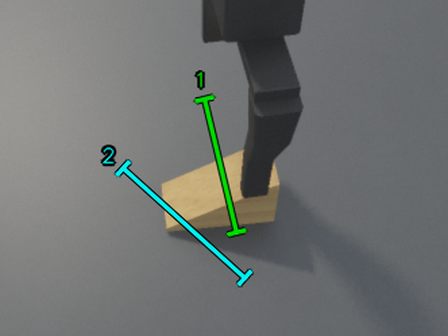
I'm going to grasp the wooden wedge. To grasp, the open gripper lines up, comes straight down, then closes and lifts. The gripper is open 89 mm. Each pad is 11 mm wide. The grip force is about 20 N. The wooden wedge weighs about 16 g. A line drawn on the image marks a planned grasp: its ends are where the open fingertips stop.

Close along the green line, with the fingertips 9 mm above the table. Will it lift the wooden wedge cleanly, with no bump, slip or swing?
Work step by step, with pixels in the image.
Open fingertips: [204, 99] and [236, 232]
Way in: clear.
The fingers overlap it by 14 mm from their tips.
Width at the pads: 27 mm
Once gripped, the pads press on it head-on.
Weight: about 16 g
Center of mass: [232, 190], 3 mm horizontally from the middle of where it's gripped
The pads can hold that.
Answer: Yes.
